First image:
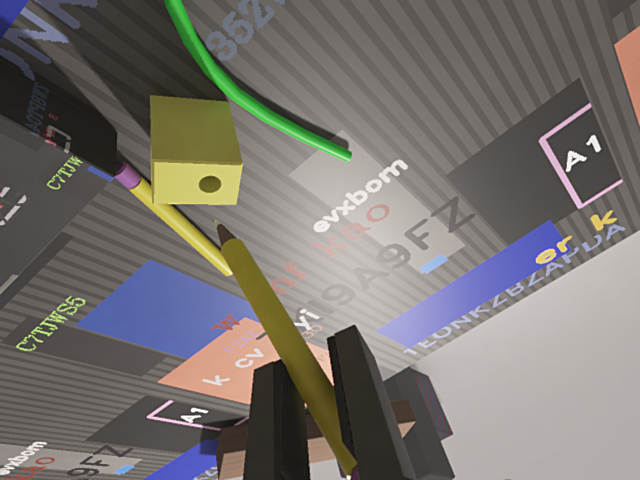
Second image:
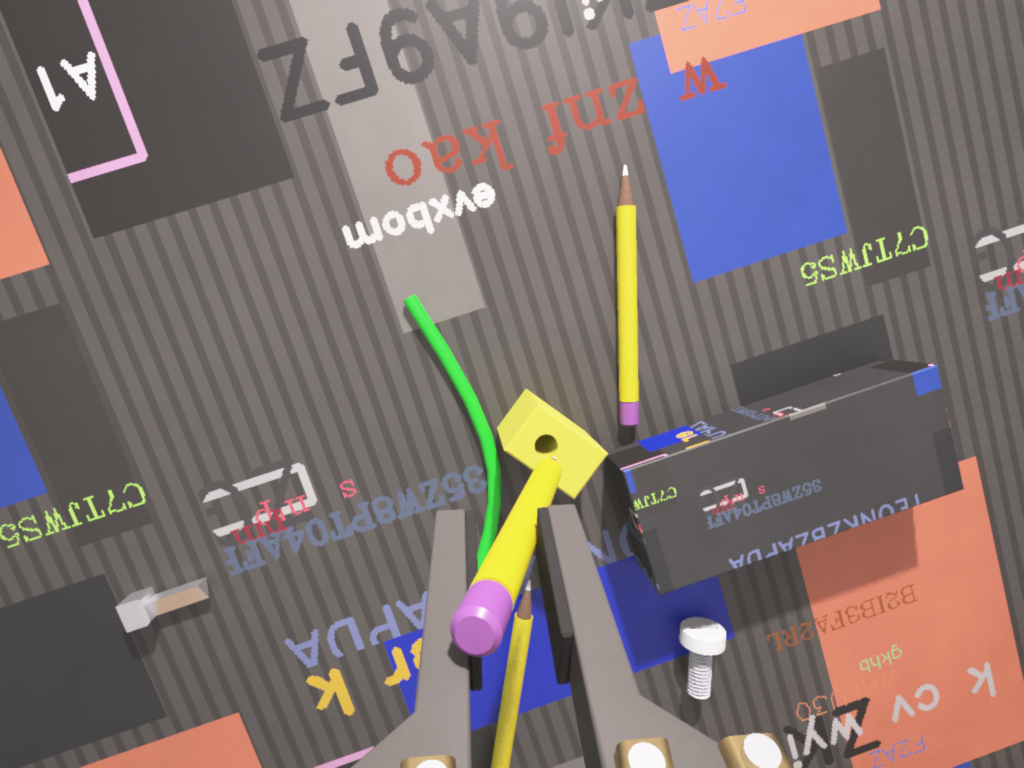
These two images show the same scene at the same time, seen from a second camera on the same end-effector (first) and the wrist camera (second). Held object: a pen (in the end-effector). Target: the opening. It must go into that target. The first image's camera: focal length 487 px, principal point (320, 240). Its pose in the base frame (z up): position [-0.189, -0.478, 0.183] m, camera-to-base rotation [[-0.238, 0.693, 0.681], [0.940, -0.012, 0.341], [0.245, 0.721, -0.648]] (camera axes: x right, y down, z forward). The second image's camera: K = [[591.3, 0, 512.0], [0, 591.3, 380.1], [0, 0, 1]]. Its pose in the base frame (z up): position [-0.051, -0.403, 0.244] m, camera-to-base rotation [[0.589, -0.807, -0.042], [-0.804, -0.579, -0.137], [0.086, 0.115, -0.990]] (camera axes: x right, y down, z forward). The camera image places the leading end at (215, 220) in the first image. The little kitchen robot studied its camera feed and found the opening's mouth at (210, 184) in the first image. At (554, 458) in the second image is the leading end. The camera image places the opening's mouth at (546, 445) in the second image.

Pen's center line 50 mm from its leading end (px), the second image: (531, 509)
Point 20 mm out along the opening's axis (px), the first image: (215, 222)
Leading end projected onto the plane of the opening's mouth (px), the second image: (546, 445)
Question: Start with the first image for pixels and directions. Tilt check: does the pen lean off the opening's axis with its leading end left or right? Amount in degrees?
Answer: Left, 14 degrees
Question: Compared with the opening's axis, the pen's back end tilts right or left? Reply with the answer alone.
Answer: Right
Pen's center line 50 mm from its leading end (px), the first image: (275, 321)
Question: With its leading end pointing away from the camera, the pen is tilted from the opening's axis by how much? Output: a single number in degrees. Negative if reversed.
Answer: 7
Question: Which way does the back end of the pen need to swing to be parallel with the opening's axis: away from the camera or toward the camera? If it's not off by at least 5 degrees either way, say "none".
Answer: Away
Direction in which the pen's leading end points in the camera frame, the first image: [-0.47, -0.58, 0.66]
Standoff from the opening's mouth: 19 mm
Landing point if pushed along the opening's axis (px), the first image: (210, 184)
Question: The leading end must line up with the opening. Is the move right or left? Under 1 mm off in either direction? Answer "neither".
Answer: neither
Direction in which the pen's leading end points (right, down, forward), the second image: [0.18, -0.11, 0.98]
